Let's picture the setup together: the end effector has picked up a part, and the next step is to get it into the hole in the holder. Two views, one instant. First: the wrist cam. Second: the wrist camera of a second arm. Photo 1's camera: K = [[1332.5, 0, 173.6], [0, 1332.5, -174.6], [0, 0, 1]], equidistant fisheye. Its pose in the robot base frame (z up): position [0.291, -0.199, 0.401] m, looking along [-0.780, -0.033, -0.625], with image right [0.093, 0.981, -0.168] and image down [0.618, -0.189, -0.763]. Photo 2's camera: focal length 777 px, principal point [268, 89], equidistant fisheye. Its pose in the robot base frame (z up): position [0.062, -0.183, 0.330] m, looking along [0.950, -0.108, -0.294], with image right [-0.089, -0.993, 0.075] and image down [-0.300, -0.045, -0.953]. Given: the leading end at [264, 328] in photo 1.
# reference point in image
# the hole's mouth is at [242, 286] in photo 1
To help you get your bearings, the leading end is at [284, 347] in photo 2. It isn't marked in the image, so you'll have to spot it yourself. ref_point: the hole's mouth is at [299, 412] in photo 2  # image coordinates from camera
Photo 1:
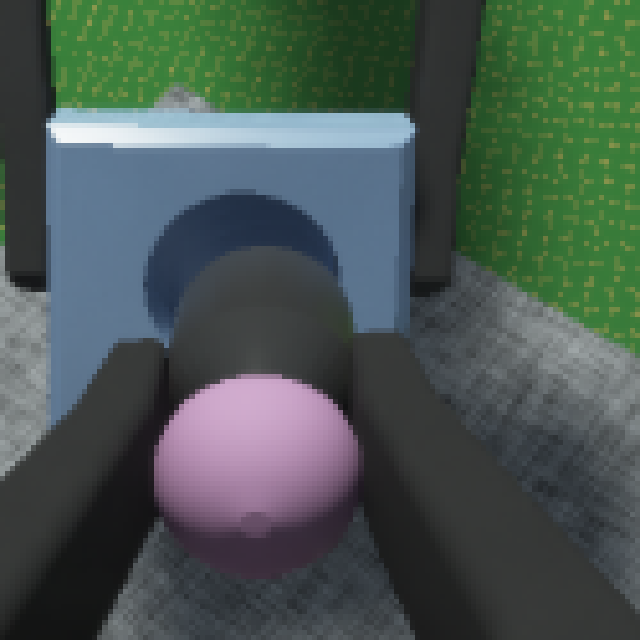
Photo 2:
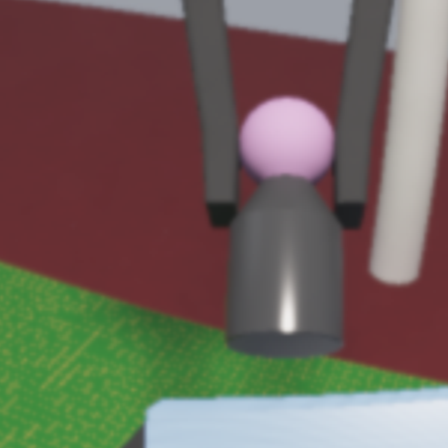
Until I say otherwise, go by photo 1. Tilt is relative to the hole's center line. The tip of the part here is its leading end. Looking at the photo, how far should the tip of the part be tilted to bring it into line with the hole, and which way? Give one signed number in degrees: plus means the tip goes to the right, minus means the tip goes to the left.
-2°
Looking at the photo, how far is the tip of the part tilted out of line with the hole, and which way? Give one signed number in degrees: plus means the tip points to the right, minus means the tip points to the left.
2°
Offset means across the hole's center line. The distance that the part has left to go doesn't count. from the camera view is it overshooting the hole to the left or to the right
to the right
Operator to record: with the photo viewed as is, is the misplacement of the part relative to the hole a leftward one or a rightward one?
Rightward
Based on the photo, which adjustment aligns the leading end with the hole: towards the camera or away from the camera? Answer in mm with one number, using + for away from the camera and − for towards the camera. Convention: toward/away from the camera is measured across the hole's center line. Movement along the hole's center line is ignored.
-2.1
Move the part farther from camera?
No
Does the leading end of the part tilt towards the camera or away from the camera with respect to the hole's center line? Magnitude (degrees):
towards, 1 deg
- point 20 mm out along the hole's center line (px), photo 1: [243, 328]
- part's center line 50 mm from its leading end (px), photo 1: [257, 483]
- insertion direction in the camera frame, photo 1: [0.04, 0.05, 1.00]
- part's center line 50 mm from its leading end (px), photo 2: [286, 140]
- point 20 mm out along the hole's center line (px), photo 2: [297, 319]
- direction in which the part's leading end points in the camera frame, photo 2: [-0.02, 0.85, -0.53]
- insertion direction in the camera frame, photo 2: [0.02, 0.86, -0.51]
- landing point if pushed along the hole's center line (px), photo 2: [285, 413]
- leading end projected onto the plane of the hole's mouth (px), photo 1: [262, 298]
